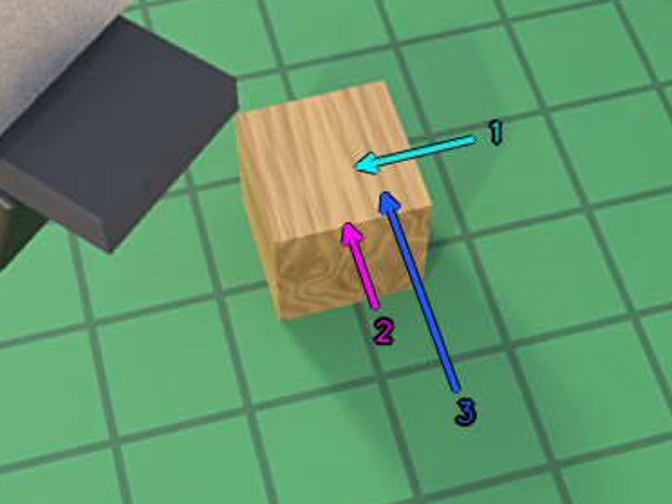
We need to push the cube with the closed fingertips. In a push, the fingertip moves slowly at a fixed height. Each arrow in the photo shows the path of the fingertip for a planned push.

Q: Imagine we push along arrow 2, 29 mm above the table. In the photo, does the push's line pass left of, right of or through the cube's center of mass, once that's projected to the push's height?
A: Through it

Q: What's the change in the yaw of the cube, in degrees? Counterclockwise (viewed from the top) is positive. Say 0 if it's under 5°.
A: 0
